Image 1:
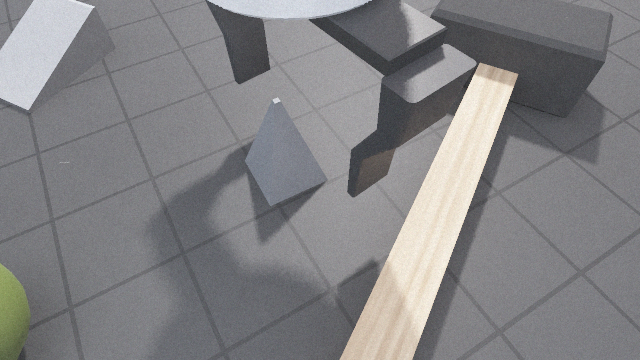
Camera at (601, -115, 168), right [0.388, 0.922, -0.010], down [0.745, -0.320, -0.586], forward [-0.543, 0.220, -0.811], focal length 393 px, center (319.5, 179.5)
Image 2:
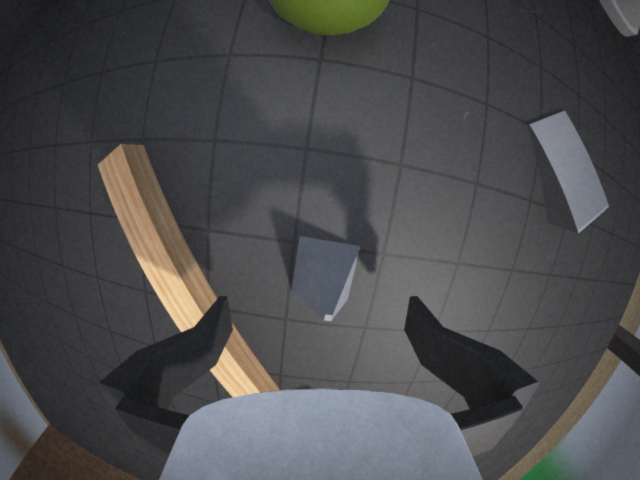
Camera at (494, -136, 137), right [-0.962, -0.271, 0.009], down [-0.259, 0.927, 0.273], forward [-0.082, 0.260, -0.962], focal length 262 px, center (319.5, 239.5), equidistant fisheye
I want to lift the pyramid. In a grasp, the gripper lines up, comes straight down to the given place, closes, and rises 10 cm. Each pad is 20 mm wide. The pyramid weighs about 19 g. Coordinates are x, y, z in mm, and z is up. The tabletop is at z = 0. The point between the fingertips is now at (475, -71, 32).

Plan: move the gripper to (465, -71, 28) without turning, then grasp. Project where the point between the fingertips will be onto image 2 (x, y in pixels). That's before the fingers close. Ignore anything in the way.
(338, 318)

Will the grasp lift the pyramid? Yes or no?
Yes

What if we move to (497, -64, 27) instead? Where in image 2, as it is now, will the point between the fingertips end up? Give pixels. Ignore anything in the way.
(272, 312)

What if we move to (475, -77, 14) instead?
(321, 290)

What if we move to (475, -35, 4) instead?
(302, 339)

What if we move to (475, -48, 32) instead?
(306, 352)
